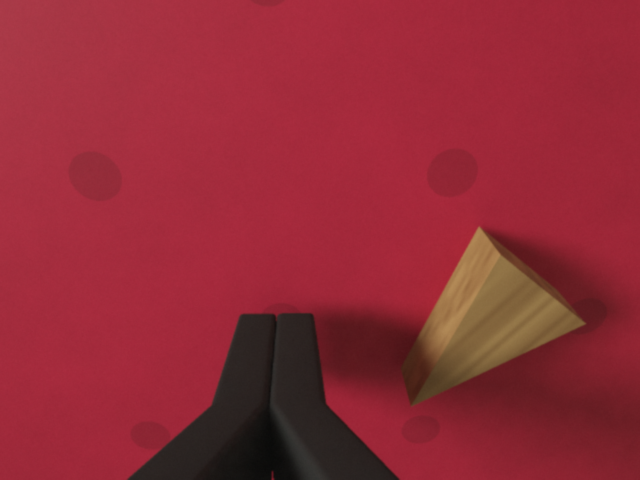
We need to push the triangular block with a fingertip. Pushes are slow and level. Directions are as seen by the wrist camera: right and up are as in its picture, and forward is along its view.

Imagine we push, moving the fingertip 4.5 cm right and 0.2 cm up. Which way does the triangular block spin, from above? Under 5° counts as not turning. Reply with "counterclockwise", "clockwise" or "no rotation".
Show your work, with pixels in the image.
The push goes from [278, 350] to [451, 343].
In the image, it goes mostly right.
The center of mass is at [486, 314]. Projected to the push's height, it's at [488, 319].
The push's line passes below the center of mass.
Pushing right, below the center of mass, turns it counterclockwise.
Answer: counterclockwise
